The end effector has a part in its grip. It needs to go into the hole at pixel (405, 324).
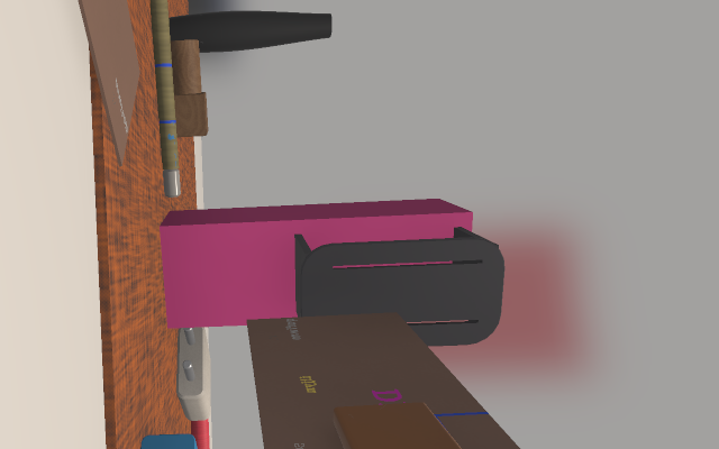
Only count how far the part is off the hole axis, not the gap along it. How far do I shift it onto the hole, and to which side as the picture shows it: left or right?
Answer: 33.4 mm to the right
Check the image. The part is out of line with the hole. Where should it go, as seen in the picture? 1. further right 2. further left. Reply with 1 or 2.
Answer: 1
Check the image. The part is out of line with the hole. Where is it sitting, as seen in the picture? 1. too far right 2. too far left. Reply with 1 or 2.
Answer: 2
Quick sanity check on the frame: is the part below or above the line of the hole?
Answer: Above
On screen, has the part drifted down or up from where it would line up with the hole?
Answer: Up
